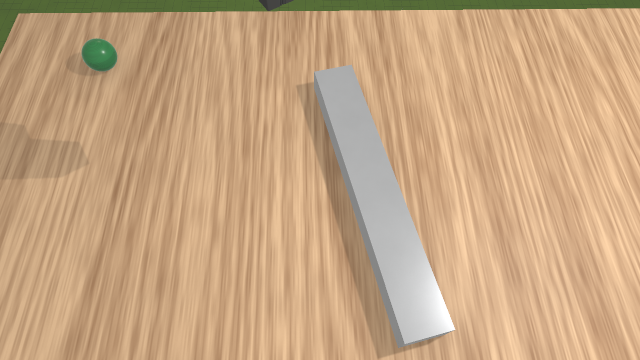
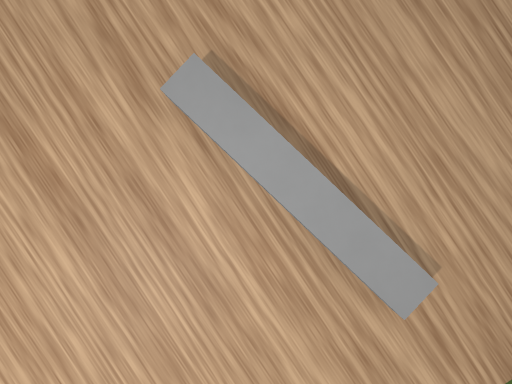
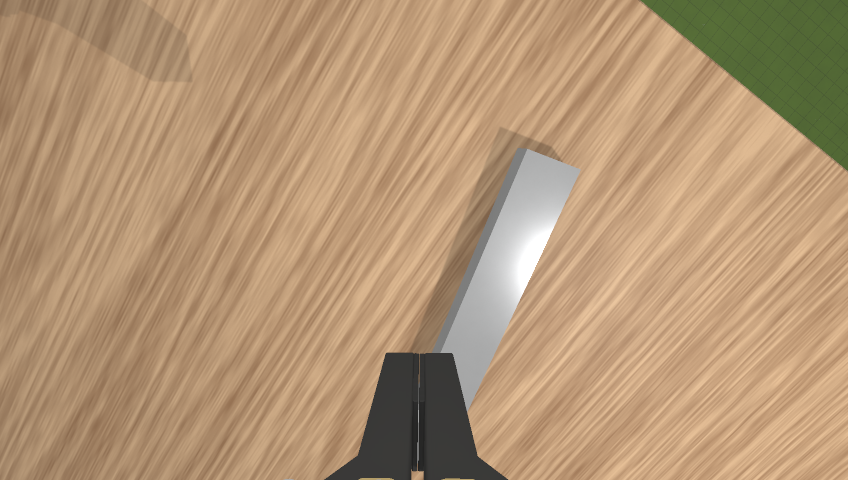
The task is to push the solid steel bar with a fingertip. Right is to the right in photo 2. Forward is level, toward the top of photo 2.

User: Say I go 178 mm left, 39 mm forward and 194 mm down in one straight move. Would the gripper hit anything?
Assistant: Yes.
